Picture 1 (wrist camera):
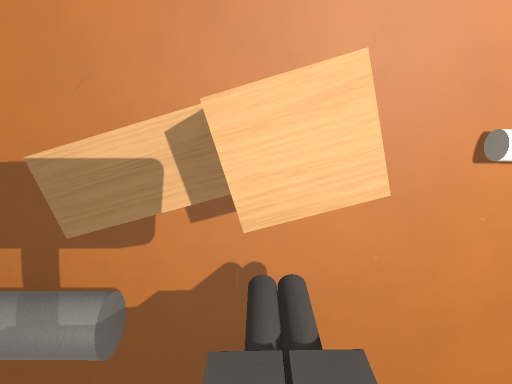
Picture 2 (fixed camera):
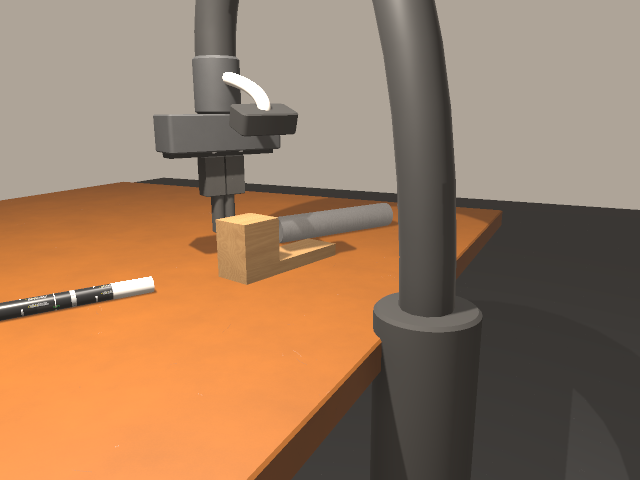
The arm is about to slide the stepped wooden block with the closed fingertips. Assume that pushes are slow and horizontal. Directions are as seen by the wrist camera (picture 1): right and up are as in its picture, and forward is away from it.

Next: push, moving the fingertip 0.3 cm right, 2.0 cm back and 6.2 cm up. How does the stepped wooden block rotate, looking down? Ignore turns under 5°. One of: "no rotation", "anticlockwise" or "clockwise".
anticlockwise

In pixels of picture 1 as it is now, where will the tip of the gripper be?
(287, 155)
